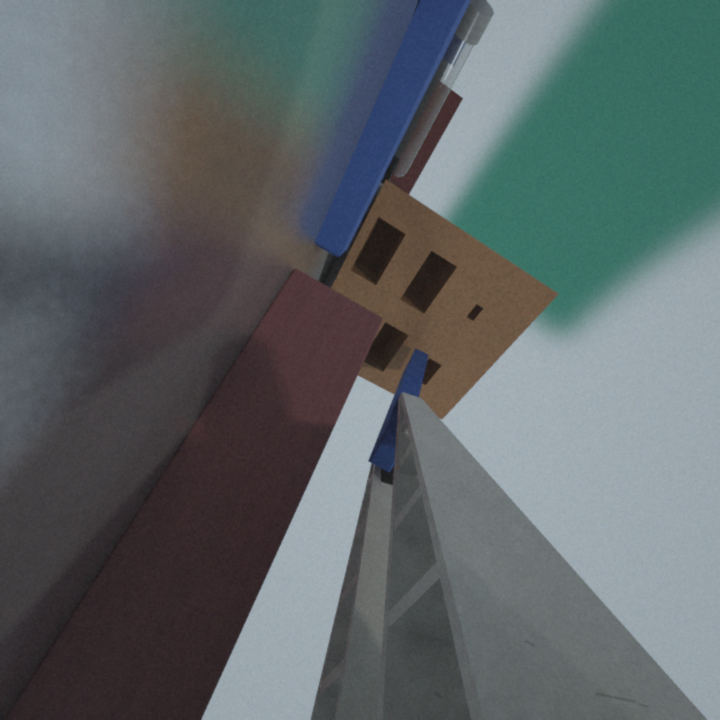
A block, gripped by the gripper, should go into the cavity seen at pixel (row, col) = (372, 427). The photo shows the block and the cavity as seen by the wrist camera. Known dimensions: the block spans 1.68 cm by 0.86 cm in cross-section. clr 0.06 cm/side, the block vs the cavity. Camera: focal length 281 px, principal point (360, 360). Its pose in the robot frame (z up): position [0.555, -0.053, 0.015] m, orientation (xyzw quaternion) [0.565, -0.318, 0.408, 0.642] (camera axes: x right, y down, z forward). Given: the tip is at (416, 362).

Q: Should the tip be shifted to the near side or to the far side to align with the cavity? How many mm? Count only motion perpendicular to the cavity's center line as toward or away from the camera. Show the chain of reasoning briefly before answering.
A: Tip at (416, 362), cavity at (427, 372)
Gap along the axis ≈ 7.6 mm
Pushed straight in, it lands at (415, 356)
Its miss has a component of 17.5 px to the near side
Scale that way ≈ 1.36 px/mm
Offset = 17.5 / 1.36 = 12.9 mm
So: Far side, 12.9 mm
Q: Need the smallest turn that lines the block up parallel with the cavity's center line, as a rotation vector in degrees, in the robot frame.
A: [11, 6, -2]
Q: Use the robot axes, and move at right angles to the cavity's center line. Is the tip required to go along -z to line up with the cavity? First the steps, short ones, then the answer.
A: Move right ≈ 5.4 mm, along [0.62, 0.35, 0.70]
Move to the far side ≈ 12.9 mm, along [-0.61, -0.34, 0.71]
z: 5.4 × 0.7 + 12.9 × 0.71 = 12.9 mm
So: No
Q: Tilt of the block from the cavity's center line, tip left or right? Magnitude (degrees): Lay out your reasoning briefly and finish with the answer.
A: Tip at (416, 362)
50 mm back along its center line: (403, 403)
If it were straight, that would be at (426, 413)
The difference has a component of 19.9 px left
At about 2.21 px/mm, that's 19.9 / 2.21 = 9.0 mm
Its rear end leans asin(9.0 / 50) = 10° that way, so its tip points right
So: Right, 10°
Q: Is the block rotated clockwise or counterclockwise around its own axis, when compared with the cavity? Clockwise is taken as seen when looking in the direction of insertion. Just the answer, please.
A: Counterclockwise
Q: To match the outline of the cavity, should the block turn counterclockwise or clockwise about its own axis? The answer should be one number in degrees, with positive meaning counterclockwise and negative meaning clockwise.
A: -9
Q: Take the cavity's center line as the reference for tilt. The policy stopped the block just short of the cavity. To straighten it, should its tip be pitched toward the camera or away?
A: Its tip should be pitched toward the camera.
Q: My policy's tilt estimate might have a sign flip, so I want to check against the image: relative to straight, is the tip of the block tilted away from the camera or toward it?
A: The tip is tilted away from the camera.
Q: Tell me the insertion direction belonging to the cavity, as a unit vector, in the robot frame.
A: [0.49, -0.87, 0.00]
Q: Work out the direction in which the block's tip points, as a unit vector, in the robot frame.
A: [0.51, -0.83, 0.23]
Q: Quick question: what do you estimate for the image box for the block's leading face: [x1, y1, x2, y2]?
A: [405, 349, 426, 374]
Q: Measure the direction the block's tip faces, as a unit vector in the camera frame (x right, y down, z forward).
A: [0.30, -0.36, 0.88]
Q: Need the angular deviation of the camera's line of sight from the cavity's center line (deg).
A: 31°
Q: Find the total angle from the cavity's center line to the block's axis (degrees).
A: 13°
